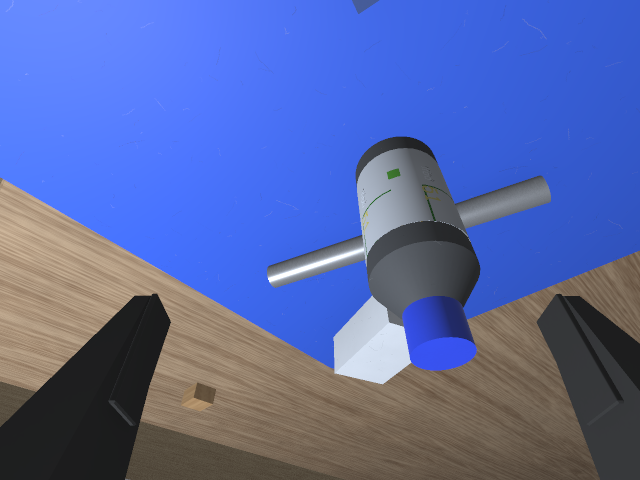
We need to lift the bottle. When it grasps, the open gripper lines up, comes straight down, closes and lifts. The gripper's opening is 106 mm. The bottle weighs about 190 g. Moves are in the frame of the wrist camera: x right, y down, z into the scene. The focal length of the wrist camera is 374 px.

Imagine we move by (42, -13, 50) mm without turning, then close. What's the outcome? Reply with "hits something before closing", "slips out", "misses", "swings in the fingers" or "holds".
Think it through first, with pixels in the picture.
Open fingertips: (317, 253) and (575, 253)
Their height above the table: 113 mm
Way in: clear.
Between the pads: nothing. They close 14 mm to the side of it.
Answer: misses
